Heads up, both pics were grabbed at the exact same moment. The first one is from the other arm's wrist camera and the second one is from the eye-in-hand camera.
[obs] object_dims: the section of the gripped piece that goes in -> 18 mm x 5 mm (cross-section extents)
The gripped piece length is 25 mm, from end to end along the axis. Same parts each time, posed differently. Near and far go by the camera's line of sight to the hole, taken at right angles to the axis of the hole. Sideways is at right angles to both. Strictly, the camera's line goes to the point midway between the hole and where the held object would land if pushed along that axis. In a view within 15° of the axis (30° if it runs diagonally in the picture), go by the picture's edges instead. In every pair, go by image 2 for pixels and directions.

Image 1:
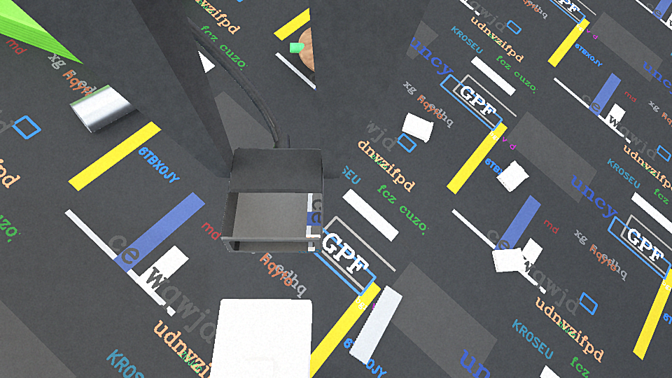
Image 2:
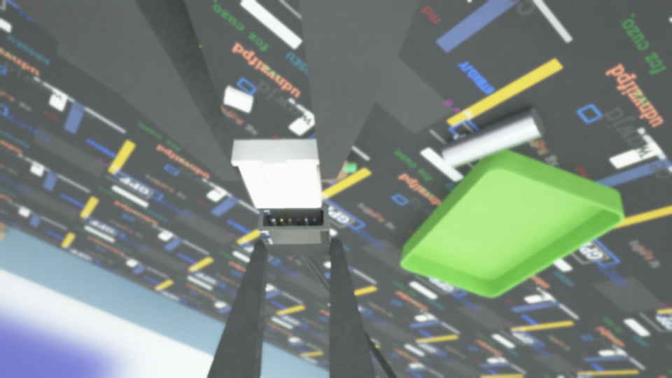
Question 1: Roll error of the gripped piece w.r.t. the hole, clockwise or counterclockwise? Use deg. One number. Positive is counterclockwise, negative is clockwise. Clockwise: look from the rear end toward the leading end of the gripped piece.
0
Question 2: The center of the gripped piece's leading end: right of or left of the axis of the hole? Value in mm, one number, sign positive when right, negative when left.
0
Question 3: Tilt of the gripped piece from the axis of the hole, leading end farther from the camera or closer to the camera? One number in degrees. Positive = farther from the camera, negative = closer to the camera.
0
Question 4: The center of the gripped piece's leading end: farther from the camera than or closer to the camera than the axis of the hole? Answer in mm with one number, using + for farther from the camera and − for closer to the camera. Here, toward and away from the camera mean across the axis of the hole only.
0
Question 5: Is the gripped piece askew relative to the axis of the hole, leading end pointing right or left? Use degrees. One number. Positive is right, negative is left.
0
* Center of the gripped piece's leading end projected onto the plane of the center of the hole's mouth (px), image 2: (293, 217)

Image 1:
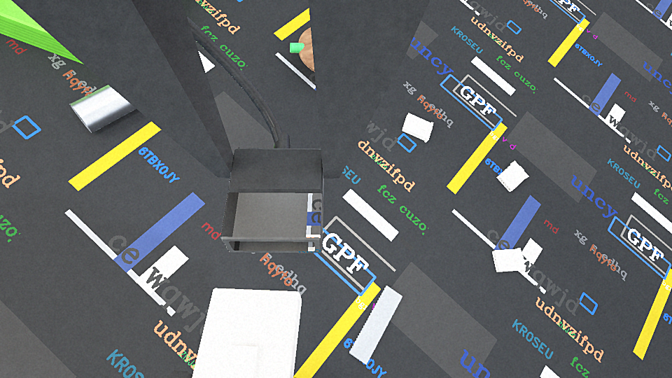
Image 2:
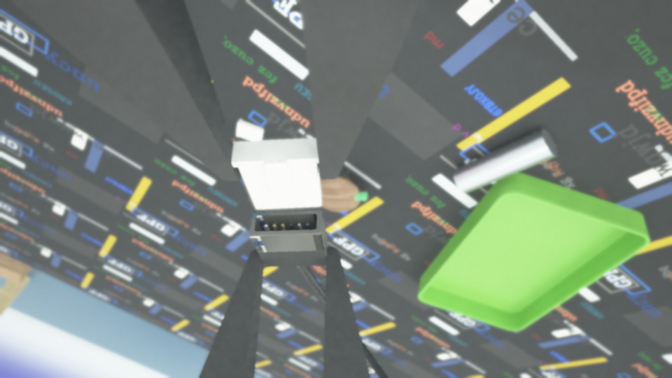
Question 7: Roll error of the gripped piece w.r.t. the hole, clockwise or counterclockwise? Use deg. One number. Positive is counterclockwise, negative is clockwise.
2
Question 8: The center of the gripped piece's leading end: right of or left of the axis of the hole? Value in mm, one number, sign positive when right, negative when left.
3
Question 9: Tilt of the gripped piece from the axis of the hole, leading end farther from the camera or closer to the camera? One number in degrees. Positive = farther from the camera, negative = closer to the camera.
6
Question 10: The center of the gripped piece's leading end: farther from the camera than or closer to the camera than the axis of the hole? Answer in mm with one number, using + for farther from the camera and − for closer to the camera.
1
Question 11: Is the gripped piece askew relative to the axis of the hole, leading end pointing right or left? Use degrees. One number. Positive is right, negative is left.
-1
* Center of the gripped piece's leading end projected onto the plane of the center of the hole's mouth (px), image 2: (294, 217)

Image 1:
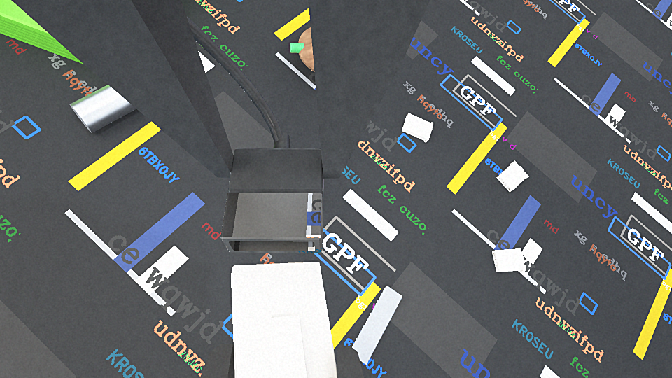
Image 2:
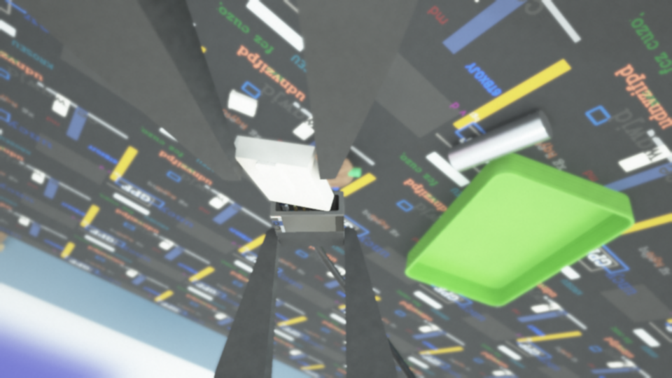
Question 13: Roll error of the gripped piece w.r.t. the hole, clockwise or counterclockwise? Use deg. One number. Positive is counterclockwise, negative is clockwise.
-16
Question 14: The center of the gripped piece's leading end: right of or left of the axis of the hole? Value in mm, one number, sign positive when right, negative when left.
-1
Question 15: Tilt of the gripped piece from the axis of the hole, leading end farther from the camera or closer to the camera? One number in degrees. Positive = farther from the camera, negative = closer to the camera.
2
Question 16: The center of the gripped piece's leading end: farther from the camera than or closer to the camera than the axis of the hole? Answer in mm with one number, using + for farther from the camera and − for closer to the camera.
-1
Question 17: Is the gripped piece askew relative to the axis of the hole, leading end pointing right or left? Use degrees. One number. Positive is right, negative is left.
11
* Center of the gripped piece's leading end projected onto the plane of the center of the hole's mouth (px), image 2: (303, 206)

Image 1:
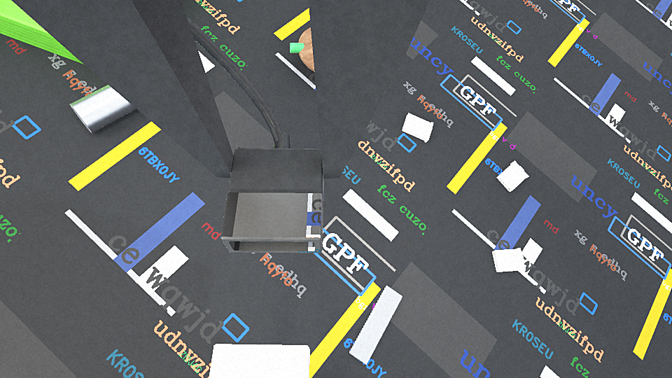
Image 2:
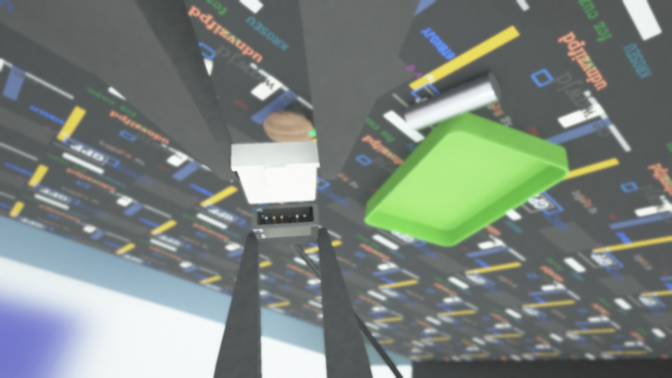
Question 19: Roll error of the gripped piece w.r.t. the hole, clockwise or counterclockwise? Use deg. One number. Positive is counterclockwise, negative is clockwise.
0
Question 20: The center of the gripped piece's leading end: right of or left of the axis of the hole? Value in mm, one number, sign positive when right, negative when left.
0
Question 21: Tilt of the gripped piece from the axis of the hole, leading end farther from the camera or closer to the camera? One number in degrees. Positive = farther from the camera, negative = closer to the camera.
0
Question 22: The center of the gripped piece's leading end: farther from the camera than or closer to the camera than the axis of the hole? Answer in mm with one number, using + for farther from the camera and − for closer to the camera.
0
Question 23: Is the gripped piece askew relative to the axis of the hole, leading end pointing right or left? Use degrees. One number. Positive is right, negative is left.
0
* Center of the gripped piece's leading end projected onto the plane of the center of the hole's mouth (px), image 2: (285, 215)

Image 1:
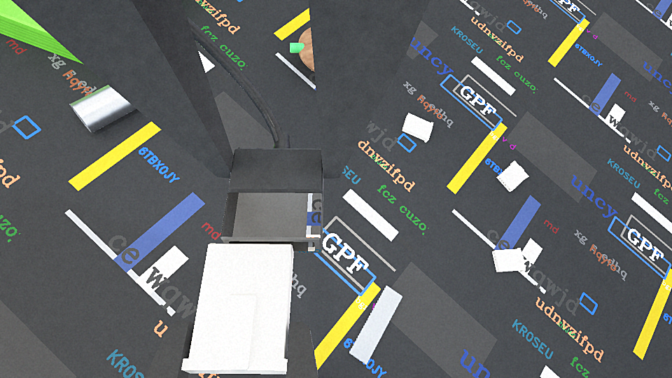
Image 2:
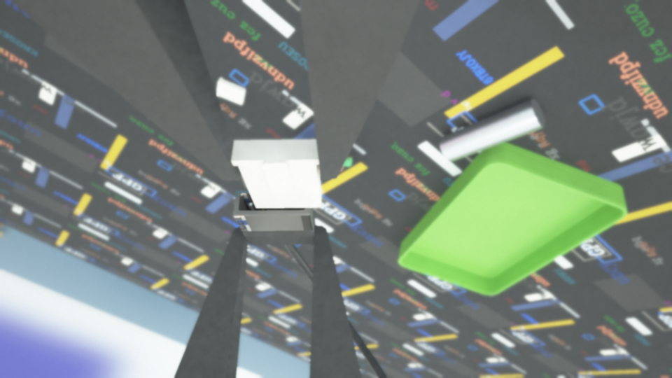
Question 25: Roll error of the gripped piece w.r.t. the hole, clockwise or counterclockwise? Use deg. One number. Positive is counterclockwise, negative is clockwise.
0
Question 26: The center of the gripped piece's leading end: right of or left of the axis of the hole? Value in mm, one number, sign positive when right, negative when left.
4
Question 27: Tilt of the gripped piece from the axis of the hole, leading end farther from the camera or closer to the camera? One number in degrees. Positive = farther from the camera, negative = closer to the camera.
0
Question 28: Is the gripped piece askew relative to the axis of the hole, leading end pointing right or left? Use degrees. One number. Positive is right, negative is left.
0
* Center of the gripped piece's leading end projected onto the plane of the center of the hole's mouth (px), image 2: (288, 200)

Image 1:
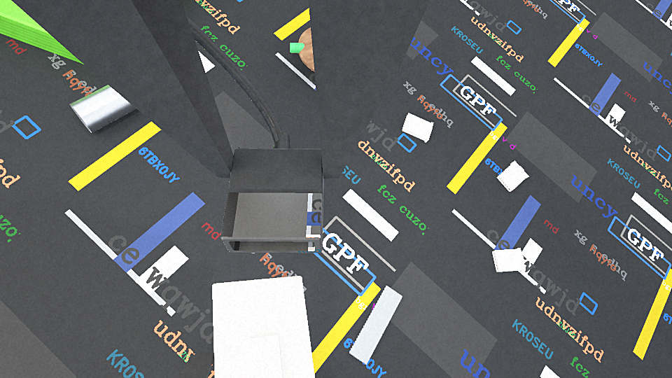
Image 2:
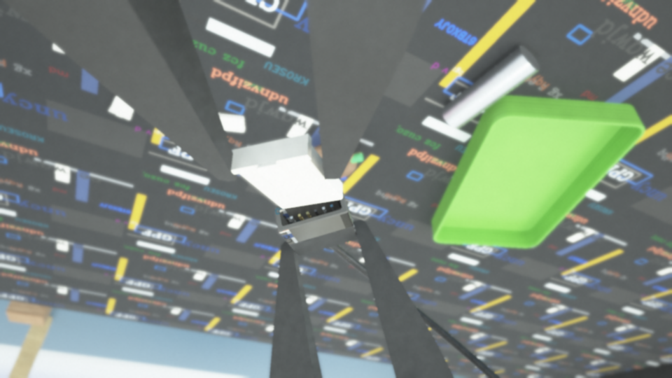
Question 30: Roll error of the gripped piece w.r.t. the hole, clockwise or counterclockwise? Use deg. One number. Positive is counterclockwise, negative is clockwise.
-13
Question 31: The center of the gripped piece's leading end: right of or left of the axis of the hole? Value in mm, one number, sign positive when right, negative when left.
2
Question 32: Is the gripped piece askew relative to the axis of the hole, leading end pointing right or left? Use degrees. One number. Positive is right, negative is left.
9
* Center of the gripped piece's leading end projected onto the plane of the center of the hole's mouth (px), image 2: (318, 208)
